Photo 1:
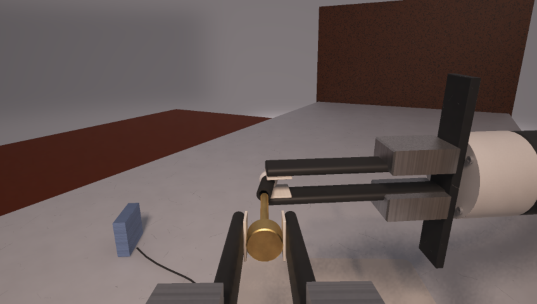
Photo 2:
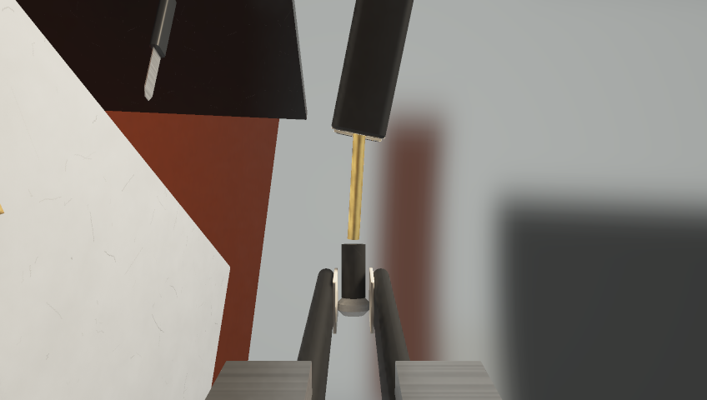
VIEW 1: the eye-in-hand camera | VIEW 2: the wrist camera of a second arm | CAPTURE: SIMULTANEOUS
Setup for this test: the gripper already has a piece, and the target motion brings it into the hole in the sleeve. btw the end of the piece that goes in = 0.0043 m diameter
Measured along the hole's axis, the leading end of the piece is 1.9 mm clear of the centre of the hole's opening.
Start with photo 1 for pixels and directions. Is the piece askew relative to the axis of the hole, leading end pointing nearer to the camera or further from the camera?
further
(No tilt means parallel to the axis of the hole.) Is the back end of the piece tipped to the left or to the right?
right
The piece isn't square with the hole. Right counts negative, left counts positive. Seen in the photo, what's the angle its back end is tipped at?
-7°
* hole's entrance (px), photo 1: [263, 194]
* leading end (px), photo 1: [264, 196]
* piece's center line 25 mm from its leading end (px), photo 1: [264, 216]
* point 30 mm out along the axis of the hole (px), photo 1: [255, 221]
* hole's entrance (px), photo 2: [353, 244]
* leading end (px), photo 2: [353, 238]
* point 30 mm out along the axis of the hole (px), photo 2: [353, 161]
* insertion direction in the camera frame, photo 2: [0.00, 1.00, -0.06]
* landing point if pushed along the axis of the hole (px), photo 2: [353, 244]
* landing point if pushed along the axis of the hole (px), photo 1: [264, 194]
